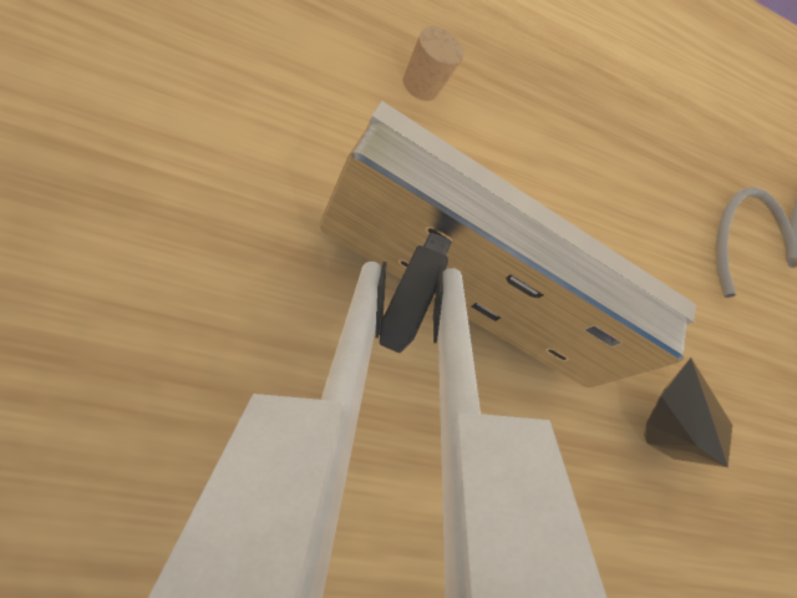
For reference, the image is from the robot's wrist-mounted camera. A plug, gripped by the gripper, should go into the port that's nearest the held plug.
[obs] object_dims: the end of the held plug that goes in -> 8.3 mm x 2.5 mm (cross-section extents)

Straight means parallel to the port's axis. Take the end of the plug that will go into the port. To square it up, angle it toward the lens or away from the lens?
Away from the lens
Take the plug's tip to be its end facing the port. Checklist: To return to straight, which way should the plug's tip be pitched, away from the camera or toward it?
The tip should be pitched 11° away from the camera.
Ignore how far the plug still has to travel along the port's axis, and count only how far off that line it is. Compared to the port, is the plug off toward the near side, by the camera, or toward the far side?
Toward the near side, 1 mm.
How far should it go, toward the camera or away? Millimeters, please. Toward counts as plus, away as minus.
-1 mm
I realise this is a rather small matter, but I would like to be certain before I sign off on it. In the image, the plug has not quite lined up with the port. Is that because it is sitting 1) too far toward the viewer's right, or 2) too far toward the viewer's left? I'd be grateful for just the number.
1
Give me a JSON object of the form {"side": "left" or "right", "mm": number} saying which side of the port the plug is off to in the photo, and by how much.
{"side": "right", "mm": 1}
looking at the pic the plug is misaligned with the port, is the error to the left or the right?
to the right
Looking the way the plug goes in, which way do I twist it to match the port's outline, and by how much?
Clockwise, 19°
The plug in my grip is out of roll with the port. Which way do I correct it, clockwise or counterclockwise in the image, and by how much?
Clockwise, by 19°.
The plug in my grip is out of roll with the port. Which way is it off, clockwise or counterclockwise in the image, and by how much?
Counterclockwise, by 19°.
